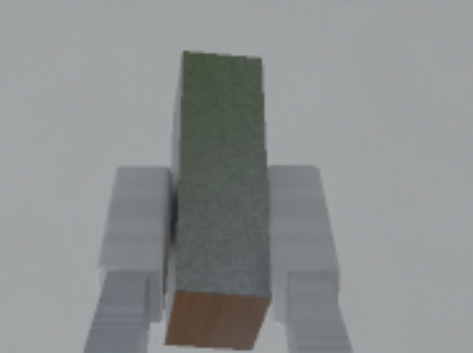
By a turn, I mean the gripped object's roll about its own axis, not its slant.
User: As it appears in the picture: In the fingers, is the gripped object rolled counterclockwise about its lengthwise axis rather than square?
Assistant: no
